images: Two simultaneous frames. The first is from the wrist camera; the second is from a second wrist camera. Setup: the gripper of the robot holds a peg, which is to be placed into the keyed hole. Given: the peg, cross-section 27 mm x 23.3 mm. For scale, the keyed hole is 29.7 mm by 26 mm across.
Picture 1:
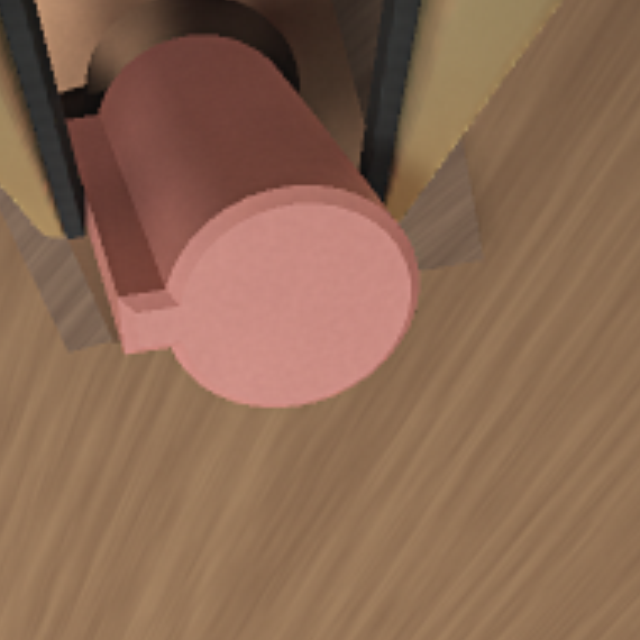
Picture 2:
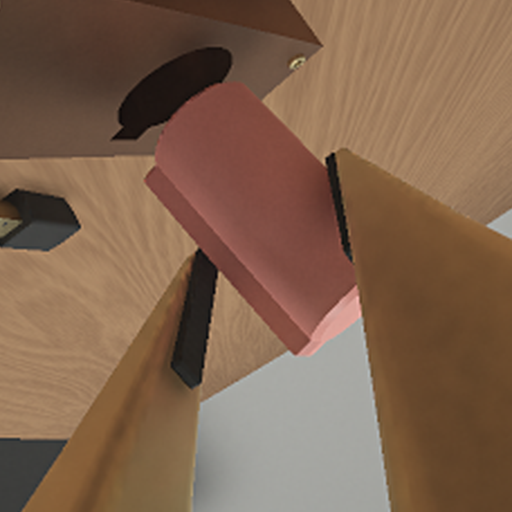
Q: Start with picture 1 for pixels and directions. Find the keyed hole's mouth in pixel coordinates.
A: (192, 87)
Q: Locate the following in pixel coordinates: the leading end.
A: (195, 121)
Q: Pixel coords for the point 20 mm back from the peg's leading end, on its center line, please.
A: (231, 186)
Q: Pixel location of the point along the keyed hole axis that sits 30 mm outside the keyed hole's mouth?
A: (193, 196)
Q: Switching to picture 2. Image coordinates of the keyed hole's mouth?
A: (176, 89)
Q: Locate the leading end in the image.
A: (199, 123)
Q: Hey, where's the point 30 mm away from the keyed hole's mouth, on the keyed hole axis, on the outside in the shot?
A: (254, 216)
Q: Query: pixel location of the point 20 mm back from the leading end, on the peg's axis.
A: (265, 194)
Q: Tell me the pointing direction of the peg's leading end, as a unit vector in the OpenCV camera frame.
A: [-0.64, -0.68, 0.35]
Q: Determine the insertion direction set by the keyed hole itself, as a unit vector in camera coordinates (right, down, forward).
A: [-0.52, -0.81, 0.27]
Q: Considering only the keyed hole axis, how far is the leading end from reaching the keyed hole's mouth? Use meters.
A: 0.0082 m
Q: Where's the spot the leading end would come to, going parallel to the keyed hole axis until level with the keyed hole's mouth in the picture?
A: (179, 90)
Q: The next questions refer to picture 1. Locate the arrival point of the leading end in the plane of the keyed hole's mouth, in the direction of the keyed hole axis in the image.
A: (194, 95)
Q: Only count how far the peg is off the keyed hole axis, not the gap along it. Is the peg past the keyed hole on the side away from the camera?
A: Yes
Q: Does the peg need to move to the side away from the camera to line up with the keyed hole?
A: No
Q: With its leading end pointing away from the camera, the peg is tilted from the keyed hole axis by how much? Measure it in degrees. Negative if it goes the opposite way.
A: +3.7
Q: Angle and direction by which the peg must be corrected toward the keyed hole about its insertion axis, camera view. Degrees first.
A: 13.7° counterclockwise
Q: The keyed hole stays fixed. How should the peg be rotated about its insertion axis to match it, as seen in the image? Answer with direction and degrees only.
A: counterclockwise 13.7 degrees
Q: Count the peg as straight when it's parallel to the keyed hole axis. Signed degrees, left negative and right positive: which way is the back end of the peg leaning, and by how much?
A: +10.6°
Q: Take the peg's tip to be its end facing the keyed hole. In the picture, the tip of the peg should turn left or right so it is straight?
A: right
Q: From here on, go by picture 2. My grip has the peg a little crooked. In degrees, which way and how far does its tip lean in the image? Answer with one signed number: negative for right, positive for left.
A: 9.7°
